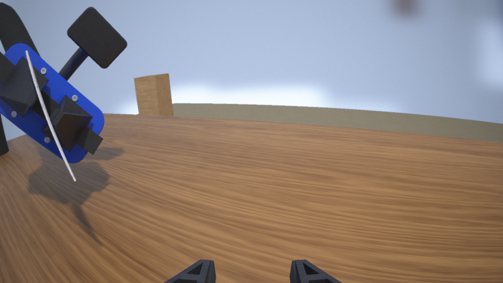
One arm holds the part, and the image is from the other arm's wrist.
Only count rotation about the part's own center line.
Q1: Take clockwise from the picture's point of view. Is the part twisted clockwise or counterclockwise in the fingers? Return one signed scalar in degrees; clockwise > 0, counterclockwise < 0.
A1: 31

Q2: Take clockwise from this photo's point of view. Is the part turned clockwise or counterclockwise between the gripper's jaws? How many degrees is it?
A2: 31 degrees clockwise

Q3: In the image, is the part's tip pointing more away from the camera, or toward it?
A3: toward
